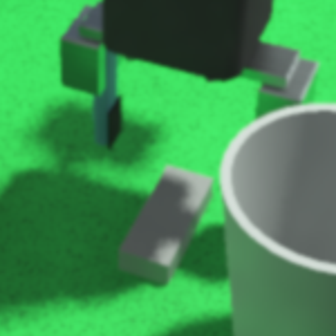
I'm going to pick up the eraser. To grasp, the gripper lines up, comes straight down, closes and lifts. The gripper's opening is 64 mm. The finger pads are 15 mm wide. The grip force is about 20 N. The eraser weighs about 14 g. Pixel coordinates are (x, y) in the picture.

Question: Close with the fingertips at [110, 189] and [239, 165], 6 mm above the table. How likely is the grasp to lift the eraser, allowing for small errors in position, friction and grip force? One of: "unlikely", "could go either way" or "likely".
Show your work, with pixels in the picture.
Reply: Way in: clear.
The fingers overlap it by 7 mm from their tips.
They meet a corner or a slope.
That's too steep for friction to hold.
Answer: unlikely
